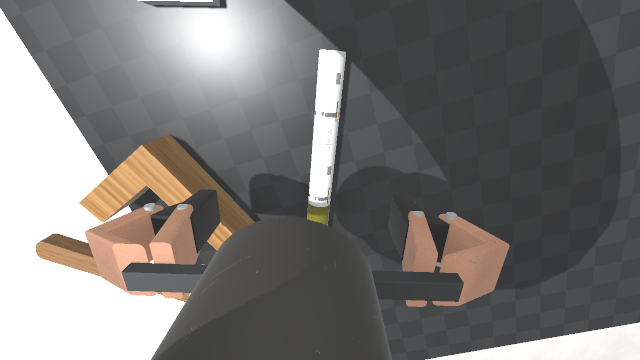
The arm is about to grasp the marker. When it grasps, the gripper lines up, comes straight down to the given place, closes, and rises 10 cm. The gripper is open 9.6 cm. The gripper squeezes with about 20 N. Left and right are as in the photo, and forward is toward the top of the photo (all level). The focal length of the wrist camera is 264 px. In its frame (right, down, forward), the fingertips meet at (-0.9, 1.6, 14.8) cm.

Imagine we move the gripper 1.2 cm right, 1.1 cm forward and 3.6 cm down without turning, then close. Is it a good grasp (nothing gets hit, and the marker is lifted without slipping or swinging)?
No

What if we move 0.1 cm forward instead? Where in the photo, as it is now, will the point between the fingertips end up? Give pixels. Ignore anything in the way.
(304, 207)

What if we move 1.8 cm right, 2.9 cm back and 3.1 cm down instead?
(334, 225)

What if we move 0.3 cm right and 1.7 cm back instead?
(309, 234)
